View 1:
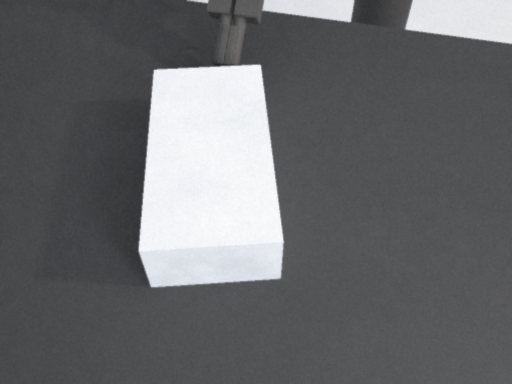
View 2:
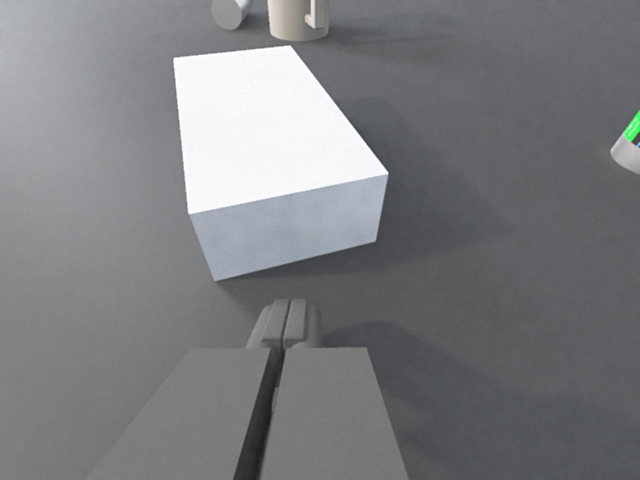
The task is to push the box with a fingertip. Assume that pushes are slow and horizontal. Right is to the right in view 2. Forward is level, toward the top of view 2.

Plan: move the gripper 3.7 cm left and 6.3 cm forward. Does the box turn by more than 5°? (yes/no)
yes

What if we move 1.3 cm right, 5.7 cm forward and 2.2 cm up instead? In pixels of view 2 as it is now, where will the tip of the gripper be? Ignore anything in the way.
(324, 185)

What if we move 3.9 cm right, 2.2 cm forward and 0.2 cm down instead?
(381, 277)
